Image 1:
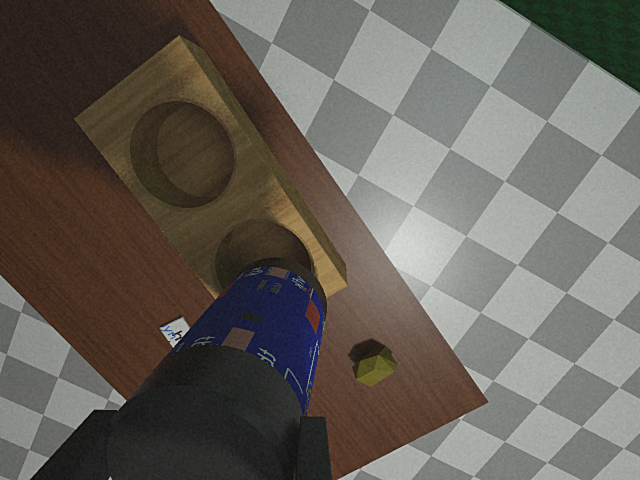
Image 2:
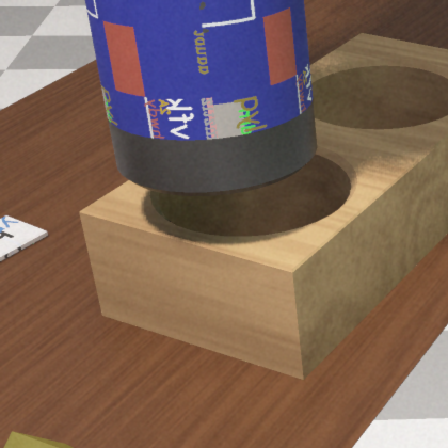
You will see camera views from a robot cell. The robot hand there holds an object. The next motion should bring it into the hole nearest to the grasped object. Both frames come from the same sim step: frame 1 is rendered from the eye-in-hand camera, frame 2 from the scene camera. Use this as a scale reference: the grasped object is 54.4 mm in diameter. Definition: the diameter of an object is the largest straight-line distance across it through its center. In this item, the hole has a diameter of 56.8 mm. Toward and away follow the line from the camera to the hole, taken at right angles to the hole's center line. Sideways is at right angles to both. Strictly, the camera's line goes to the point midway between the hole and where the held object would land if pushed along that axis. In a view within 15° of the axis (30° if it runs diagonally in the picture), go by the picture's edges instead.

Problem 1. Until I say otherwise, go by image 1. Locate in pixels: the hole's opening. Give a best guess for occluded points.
(262, 269)
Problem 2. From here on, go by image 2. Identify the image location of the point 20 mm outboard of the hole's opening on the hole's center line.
(247, 122)
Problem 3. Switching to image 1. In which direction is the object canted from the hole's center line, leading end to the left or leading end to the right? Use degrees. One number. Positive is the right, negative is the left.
4.4
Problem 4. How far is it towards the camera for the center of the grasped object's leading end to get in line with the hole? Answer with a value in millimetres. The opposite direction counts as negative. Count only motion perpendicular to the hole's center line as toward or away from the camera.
8.2
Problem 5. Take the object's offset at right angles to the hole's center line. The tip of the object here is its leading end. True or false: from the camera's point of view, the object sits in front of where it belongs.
False
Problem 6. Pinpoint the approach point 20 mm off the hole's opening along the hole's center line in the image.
(255, 283)
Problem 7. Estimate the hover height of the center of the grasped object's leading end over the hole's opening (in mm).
16.9 mm
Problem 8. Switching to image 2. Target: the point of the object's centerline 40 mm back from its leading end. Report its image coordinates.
(199, 15)
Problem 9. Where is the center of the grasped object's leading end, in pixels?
(219, 158)
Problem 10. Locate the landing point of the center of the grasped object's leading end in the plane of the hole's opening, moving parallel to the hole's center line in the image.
(226, 211)
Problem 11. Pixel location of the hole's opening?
(255, 184)
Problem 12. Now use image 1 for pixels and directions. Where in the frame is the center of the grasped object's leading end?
(278, 303)
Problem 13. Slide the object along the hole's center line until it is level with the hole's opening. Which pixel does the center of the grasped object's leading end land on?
(282, 290)
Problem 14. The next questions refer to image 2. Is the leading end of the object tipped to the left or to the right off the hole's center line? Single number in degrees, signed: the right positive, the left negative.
0.2
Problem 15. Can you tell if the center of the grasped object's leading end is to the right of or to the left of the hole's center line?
left
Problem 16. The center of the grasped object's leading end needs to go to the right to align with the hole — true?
yes
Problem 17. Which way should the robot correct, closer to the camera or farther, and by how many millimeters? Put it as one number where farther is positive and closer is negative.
+14.7 mm
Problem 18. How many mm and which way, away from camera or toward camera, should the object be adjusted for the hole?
14.7 mm away from the camera.
